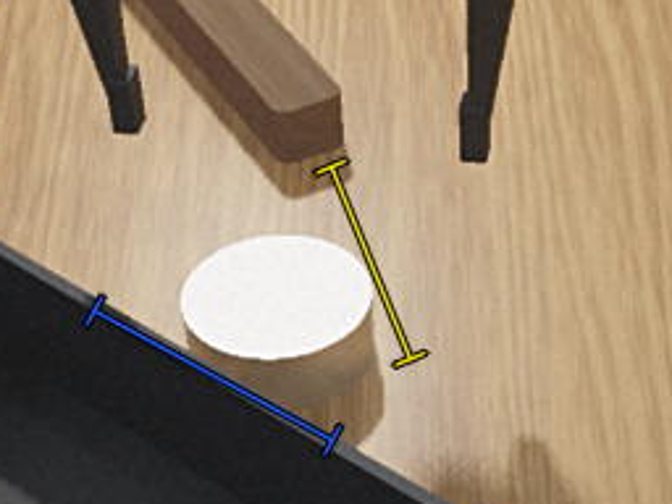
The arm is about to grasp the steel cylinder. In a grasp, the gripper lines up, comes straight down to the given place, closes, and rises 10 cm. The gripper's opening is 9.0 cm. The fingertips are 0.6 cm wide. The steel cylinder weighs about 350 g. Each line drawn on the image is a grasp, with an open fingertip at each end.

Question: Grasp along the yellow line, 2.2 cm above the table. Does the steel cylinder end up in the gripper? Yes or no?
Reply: No
